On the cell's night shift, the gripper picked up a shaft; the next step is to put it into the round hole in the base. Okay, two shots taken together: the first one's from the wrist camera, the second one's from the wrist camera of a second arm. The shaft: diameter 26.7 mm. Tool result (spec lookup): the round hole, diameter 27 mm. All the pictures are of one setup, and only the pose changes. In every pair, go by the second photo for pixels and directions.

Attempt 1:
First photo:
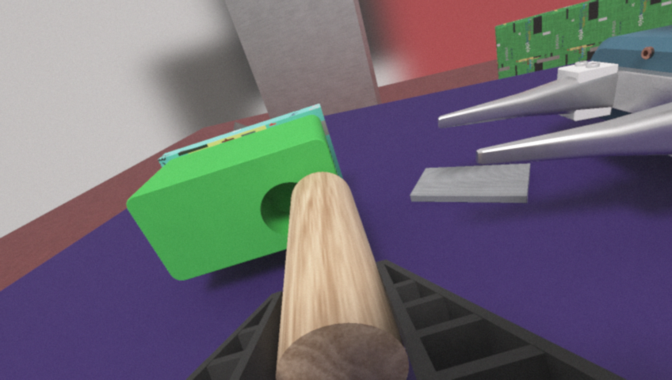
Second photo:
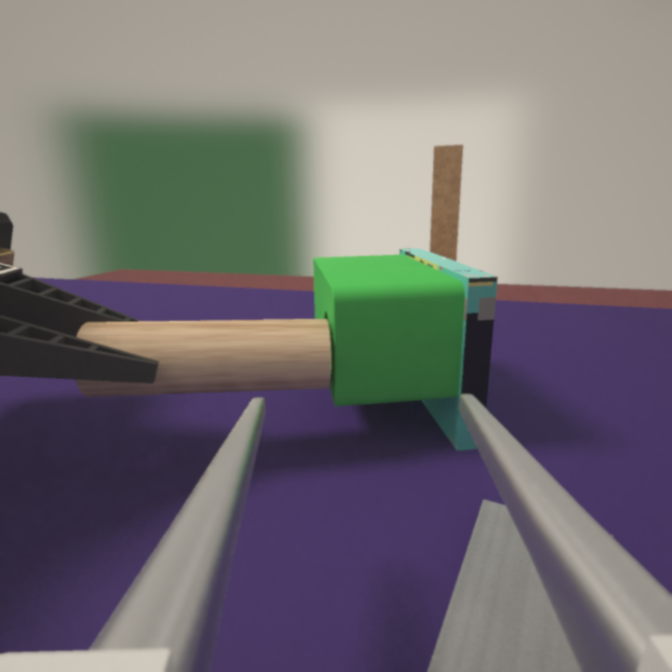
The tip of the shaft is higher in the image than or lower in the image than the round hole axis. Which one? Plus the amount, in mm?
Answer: 4.0 mm lower
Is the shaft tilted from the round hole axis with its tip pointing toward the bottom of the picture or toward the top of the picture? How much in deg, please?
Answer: 2 degrees down
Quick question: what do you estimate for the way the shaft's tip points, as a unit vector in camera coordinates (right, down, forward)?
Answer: [0.99, -0.02, 0.13]

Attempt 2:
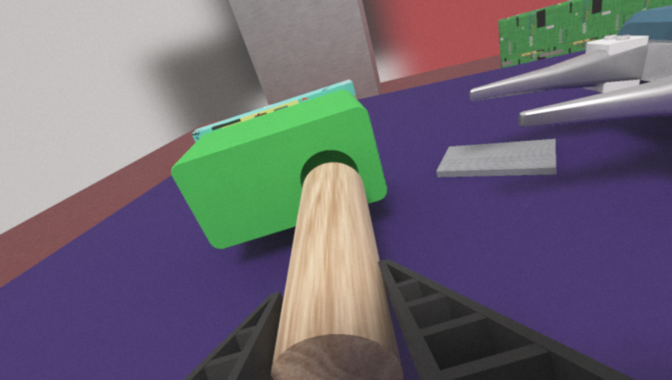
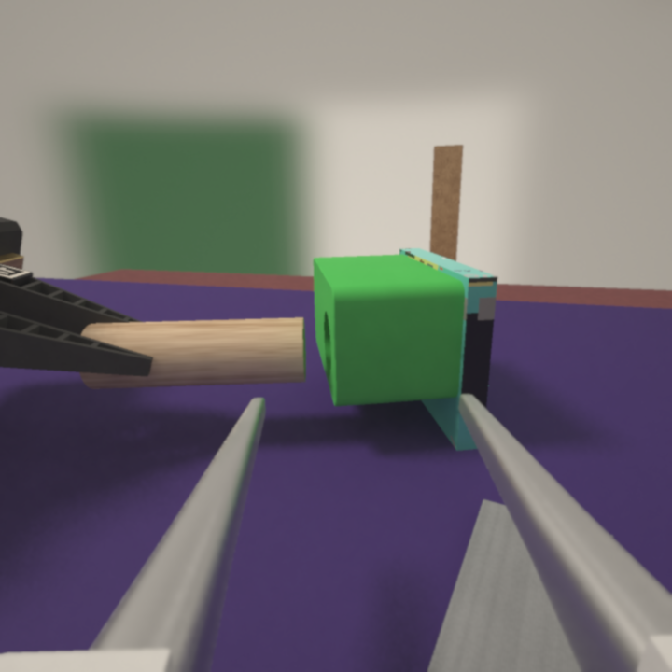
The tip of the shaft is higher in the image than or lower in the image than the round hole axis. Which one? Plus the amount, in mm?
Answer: 2.1 mm lower
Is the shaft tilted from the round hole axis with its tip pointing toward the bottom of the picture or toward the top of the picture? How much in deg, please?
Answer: 2 degrees down
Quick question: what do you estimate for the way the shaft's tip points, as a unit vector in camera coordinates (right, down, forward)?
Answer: [1.00, -0.03, 0.03]

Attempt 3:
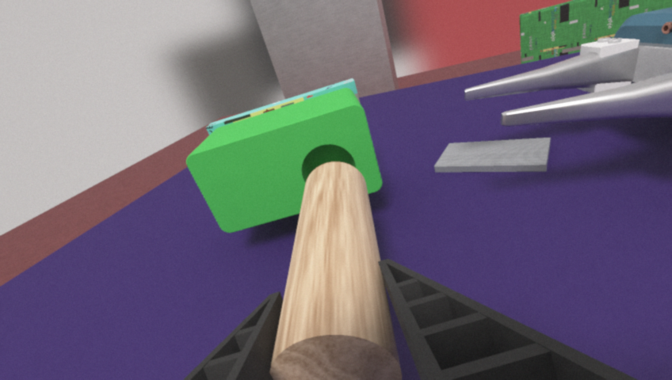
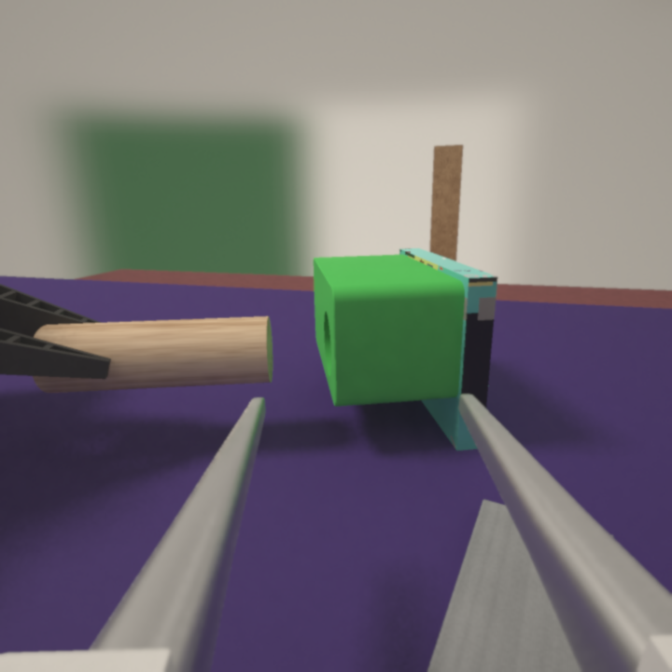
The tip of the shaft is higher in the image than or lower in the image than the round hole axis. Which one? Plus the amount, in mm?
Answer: 1.0 mm lower
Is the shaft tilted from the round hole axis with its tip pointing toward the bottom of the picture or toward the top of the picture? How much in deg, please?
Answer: 1 degree down
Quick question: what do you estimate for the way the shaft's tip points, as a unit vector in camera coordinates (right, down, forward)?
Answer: [1.00, -0.04, 0.06]
